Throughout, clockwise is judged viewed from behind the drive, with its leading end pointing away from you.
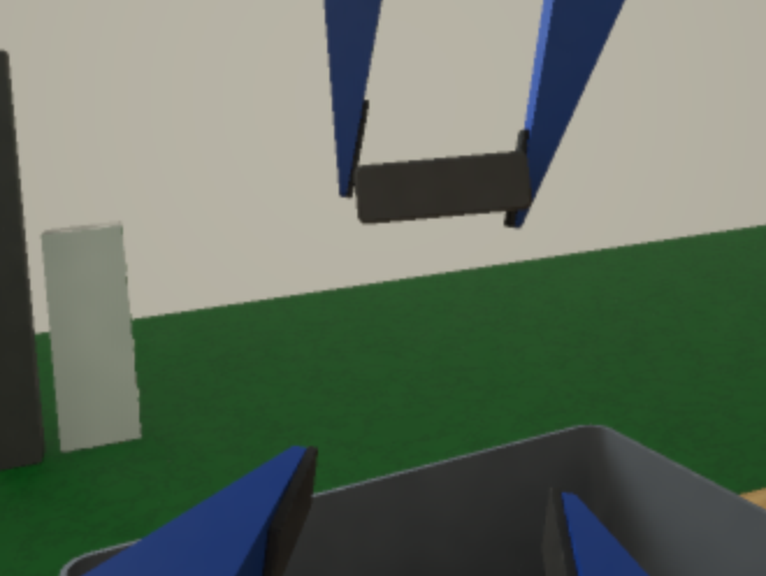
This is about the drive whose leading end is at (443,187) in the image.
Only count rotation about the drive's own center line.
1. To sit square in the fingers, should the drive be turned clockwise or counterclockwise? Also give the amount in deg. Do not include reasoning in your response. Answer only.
counterclockwise, 15 degrees

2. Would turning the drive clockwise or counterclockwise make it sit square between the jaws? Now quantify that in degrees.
counterclockwise, 15 degrees

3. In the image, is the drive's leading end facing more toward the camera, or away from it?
toward
